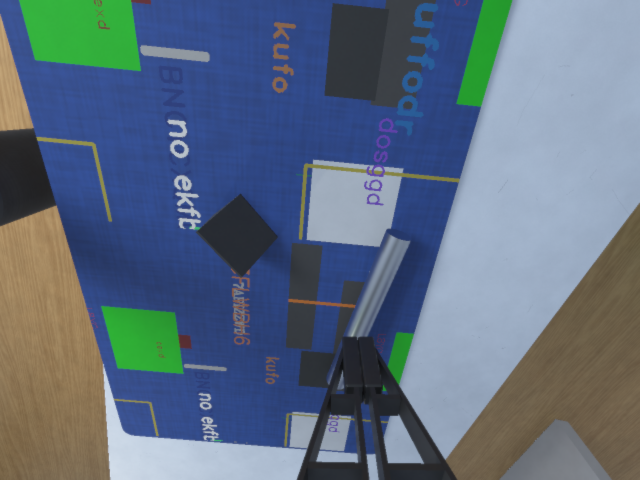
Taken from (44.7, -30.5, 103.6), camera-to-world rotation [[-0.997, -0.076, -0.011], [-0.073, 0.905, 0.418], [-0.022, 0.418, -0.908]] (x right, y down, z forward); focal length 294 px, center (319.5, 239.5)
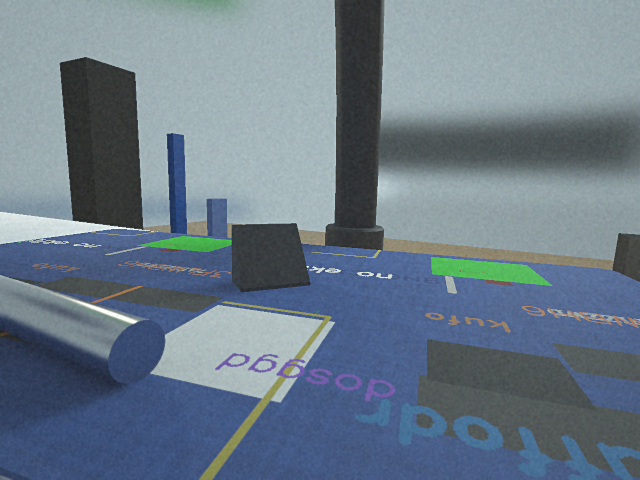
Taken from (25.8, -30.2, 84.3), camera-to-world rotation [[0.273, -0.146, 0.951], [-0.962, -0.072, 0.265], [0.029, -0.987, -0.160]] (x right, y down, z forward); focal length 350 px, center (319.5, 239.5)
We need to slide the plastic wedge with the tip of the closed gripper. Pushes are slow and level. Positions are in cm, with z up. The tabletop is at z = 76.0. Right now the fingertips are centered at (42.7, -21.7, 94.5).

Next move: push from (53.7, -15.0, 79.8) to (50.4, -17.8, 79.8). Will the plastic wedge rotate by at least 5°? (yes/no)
yes
